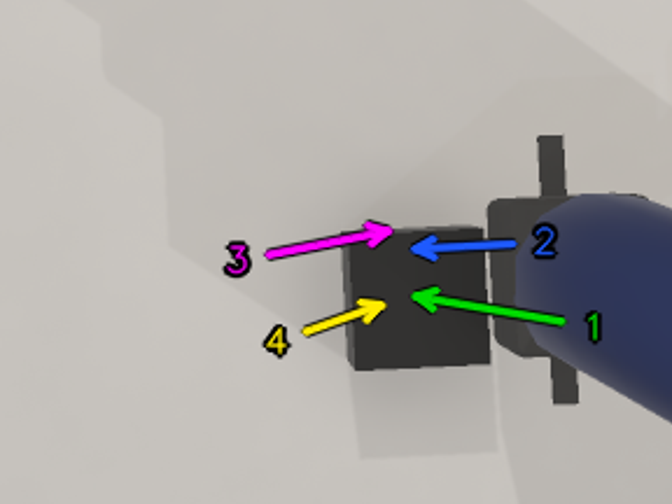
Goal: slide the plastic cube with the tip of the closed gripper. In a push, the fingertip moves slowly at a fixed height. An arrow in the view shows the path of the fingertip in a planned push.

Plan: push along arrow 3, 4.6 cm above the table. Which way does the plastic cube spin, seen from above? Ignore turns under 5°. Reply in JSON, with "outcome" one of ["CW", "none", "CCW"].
{"outcome": "CW"}
